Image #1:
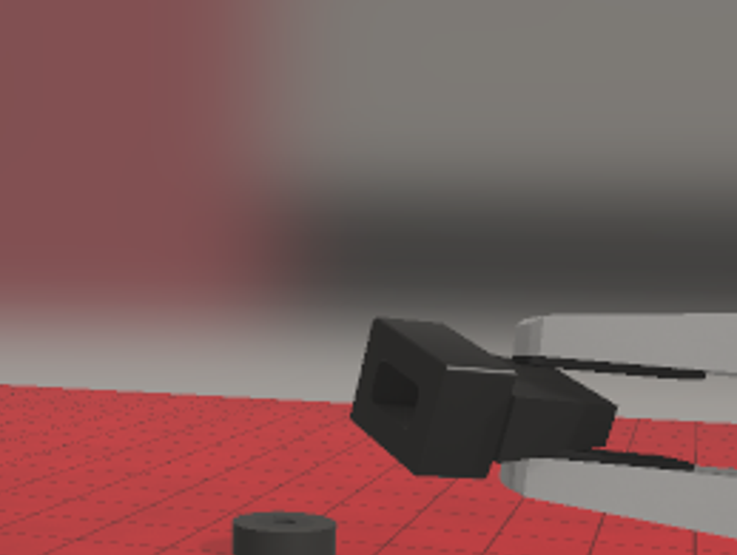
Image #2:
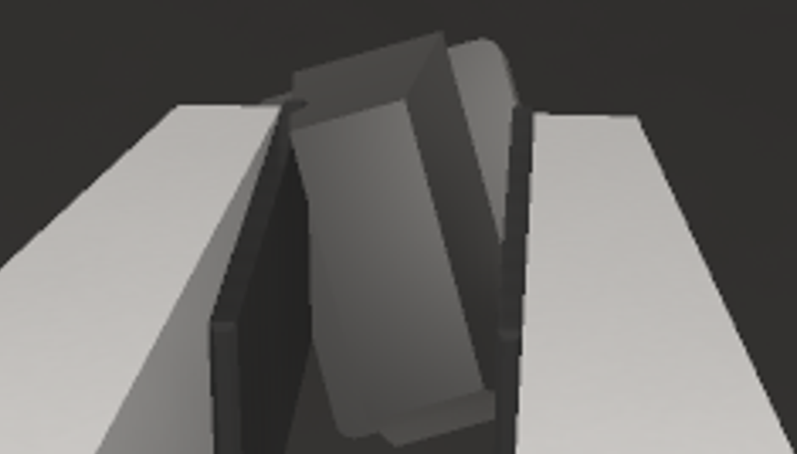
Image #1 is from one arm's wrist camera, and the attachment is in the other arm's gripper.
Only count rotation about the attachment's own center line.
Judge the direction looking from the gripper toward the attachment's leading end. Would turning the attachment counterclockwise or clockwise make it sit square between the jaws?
Clockwise
